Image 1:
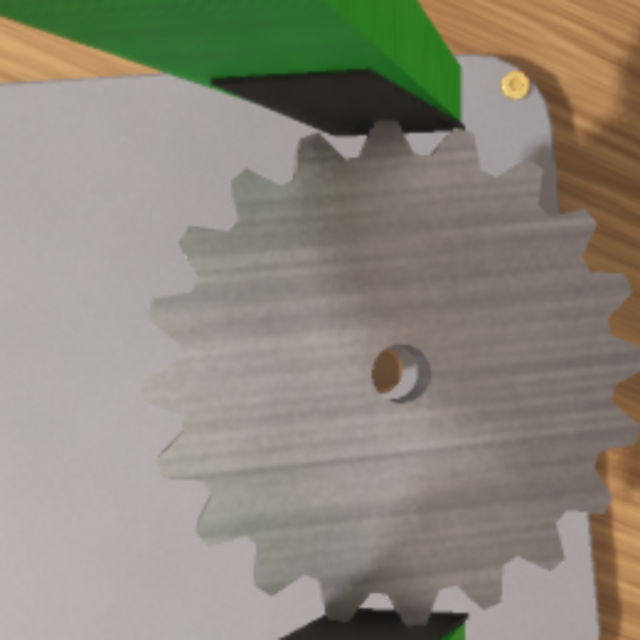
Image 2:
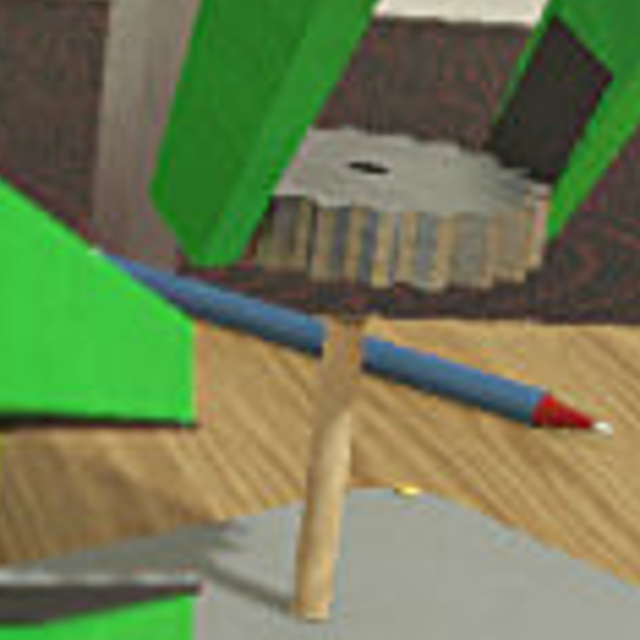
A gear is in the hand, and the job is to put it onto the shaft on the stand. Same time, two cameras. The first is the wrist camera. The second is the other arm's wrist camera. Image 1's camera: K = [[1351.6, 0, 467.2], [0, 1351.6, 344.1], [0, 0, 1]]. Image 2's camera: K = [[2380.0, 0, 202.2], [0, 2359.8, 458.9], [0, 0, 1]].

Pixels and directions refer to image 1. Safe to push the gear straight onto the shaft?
Yes. It's lined up and straight, so push it straight on.
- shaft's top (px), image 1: [378, 369]
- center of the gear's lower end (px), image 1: [390, 371]
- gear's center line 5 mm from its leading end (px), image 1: [395, 372]
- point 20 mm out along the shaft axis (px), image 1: [399, 373]
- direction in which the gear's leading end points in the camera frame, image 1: [-0.17, 0.00, 0.99]
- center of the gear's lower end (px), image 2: [358, 236]
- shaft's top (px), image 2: [347, 318]
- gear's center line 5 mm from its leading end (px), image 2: [363, 202]
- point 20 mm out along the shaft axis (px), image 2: [365, 182]
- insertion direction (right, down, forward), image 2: [-0.10, 0.93, 0.34]
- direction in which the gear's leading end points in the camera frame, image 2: [-0.11, 0.93, 0.34]
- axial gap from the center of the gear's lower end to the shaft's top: 12.0 mm
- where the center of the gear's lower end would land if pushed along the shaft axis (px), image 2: [347, 318]
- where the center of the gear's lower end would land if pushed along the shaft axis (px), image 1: [378, 369]

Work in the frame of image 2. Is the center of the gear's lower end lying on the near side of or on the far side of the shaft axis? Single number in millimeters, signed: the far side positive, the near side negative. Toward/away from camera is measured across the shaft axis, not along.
0.0

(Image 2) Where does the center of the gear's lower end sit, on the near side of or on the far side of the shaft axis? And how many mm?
0.0 mm
